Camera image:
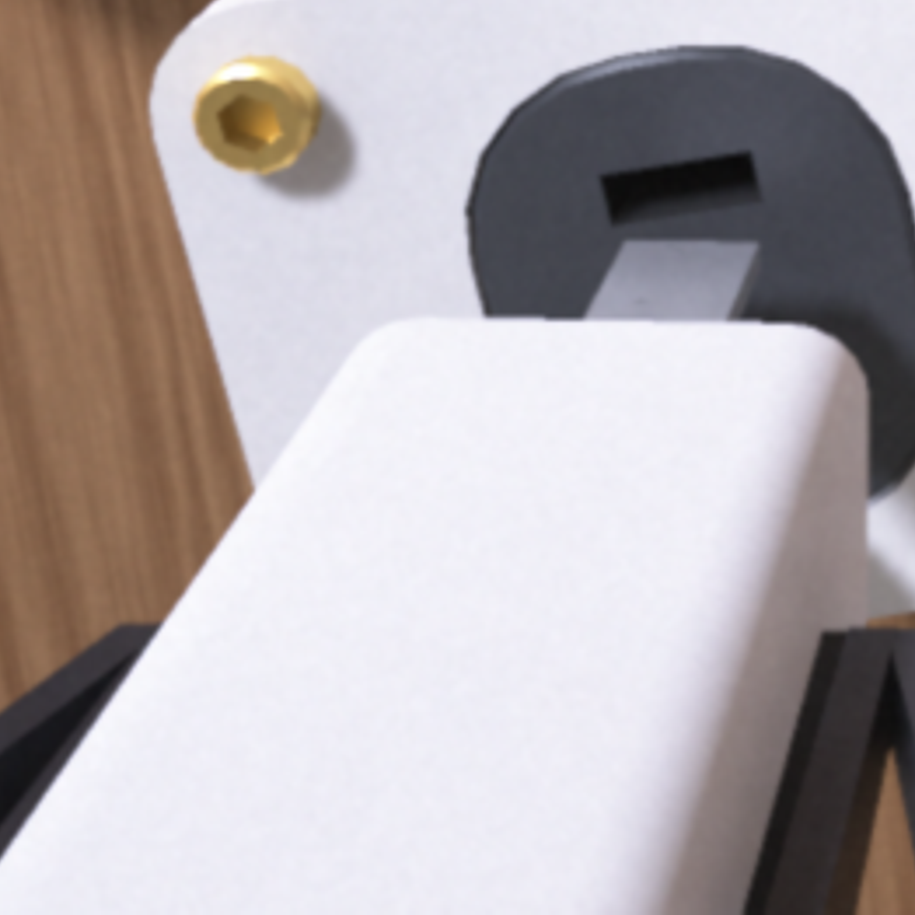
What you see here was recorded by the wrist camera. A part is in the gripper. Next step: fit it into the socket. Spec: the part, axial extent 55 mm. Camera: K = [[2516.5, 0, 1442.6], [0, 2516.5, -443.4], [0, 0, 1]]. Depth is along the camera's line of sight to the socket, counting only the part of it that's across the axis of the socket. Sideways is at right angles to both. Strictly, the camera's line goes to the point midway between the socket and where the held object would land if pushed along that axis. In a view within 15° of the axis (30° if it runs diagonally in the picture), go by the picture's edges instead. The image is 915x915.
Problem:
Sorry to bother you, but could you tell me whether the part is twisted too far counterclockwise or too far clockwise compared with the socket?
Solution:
Clockwise
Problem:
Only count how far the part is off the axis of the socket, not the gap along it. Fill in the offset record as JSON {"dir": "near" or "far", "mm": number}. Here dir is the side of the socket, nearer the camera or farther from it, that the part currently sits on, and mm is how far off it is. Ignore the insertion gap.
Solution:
{"dir": "far", "mm": 1.6}
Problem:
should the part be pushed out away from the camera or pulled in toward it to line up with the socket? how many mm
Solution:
pulled in toward the camera, 1.6 mm
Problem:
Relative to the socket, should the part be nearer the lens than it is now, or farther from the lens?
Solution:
Nearer
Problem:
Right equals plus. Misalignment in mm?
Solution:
0.8 mm
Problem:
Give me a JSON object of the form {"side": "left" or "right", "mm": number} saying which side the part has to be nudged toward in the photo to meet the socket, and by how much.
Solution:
{"side": "left", "mm": 0.8}
